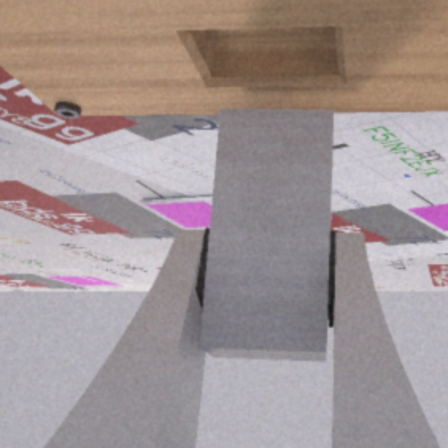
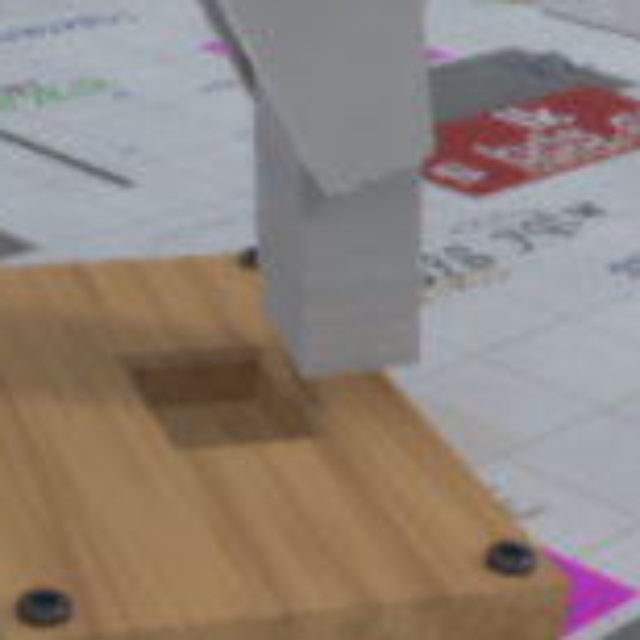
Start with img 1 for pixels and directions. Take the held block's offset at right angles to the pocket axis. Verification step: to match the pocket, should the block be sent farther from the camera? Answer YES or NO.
NO
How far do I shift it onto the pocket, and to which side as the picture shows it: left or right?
3.4 mm to the left
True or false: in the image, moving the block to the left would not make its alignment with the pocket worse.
True
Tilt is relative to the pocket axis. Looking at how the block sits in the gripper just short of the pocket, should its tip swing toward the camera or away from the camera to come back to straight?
Its tip should swing 5° toward the camera.
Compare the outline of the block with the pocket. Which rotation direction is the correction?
Counterclockwise
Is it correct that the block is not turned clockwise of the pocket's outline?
No
